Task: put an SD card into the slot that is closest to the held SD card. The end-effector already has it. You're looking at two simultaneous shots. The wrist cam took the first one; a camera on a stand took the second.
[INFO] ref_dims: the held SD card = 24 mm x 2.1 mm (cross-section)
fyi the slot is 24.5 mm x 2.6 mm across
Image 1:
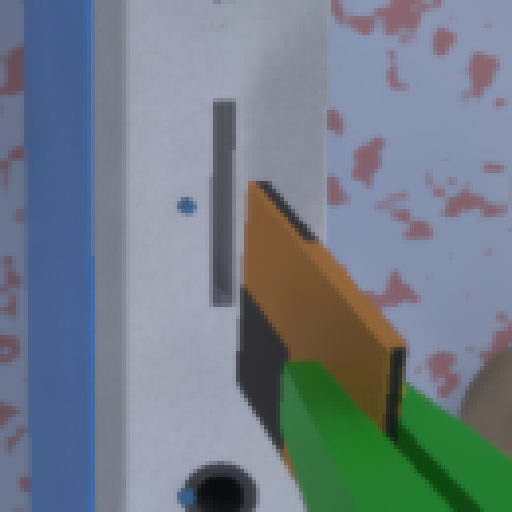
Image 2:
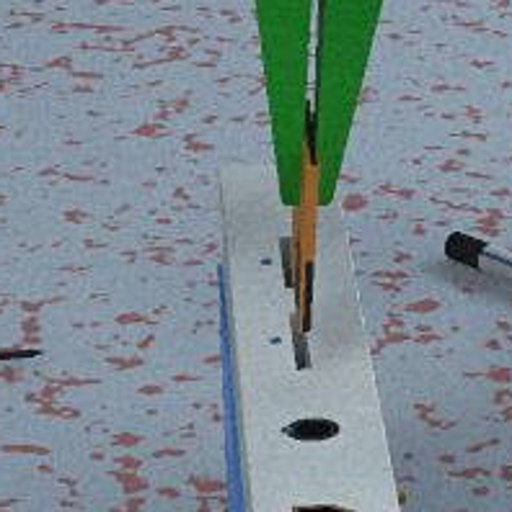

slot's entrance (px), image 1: [223, 205]
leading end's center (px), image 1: [250, 282]
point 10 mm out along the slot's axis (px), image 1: [248, 233]
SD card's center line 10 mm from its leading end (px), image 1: [285, 332]
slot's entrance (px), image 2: [299, 340]
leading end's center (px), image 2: [300, 295]
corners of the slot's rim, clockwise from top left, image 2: [288, 313], [303, 312], [311, 369], [296, 370]
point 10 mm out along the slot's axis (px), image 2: [298, 288]
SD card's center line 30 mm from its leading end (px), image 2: [308, 142]
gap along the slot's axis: 11 mm
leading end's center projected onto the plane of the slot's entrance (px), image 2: [302, 352]
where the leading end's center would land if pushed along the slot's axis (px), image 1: [223, 248]
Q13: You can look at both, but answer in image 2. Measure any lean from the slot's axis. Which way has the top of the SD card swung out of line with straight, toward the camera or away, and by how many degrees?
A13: Toward the camera, 8°
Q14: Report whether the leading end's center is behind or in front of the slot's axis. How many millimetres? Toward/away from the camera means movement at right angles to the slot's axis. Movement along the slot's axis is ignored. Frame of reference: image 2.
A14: in front, 5 mm
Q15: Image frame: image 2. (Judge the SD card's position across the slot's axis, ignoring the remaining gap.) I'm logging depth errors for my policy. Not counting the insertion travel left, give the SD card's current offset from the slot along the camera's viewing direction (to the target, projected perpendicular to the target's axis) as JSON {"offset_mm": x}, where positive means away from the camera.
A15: {"offset_mm": -5}
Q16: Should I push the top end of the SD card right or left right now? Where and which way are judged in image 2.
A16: Left
